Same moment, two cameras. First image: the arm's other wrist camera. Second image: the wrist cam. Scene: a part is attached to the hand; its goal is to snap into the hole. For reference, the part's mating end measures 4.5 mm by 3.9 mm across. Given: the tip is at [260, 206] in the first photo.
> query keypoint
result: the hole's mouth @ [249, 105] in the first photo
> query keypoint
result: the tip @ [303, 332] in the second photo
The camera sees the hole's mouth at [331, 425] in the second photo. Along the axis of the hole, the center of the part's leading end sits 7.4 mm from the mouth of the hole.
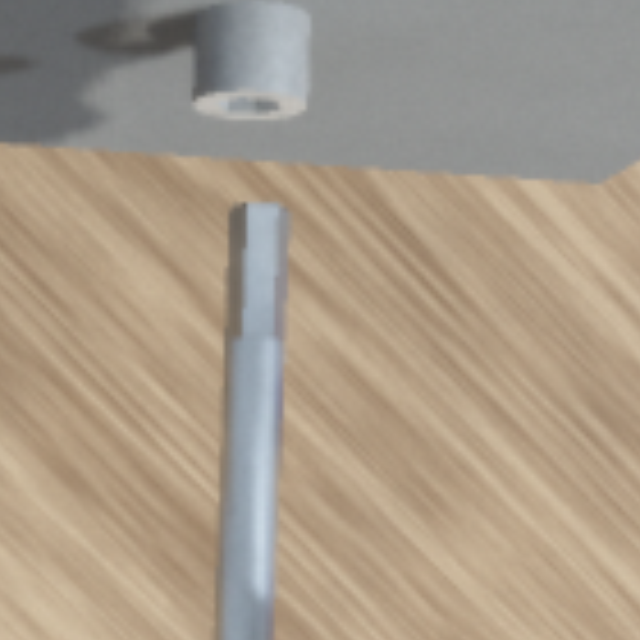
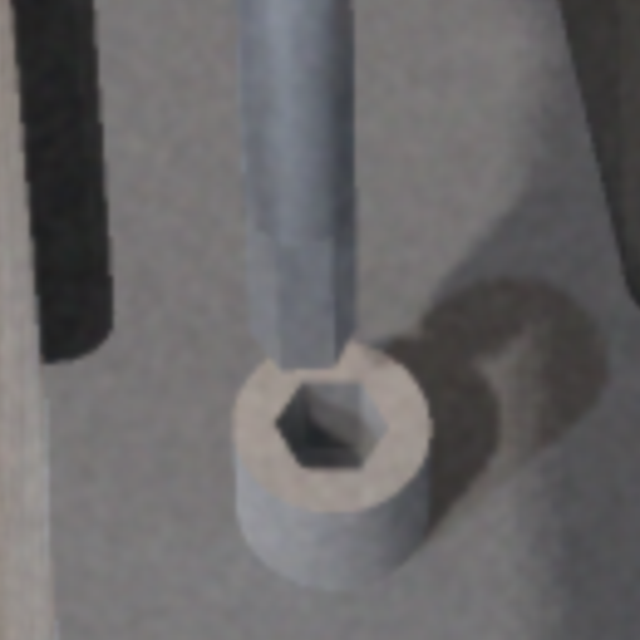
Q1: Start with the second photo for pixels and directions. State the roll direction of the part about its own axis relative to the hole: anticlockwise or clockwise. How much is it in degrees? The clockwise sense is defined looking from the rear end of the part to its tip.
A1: 7 degrees anticlockwise
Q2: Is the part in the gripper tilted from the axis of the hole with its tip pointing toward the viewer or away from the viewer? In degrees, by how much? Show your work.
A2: Tip at [303, 332]
20 mm back along its center line: [295, 51]
If it were straight, that would be at [295, 51]
The difference has a component of 0.0 px away from the viewer
At about 21.11 px/mm, that's 0.0 / 21.11 = 0.0 mm
Its rear end leans asin(0.0 / 20) = 0° that way
So: 0 degrees
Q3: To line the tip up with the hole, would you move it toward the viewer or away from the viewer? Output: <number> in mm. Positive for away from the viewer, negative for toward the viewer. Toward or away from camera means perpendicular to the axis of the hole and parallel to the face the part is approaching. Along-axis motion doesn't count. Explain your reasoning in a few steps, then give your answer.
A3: The second photo: tip at [303, 332], hole at [331, 425]
The first photo: tip at [260, 206], hole at [249, 105]
Let g be the gap along the axis, d the offset away from the second photo's camera, and s the offset to the right in the second photo
s ≈ -1.1 mm
In the second photo it looks 3.8 mm out along the axis: 0.52 g + 0.86 d = 3.8
In the first photo it looks 7.2 mm out along the axis: 0.97 g + 0.24 d - 0.04 s = 7.2
Solving: g = 7.4 mm, d = 0.0 mm
So: 0.0
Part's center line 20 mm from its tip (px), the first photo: [249, 476]
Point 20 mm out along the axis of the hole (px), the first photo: [239, 376]
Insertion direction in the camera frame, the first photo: [0.04, -1.00, -0.02]
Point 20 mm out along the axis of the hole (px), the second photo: [325, 159]
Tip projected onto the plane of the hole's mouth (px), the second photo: [306, 426]
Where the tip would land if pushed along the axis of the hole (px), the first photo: [263, 106]
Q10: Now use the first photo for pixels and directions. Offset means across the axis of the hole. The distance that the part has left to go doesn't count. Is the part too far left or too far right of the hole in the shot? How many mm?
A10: Right, 1.1 mm
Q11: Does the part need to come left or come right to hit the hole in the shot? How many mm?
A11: Left, 1.1 mm
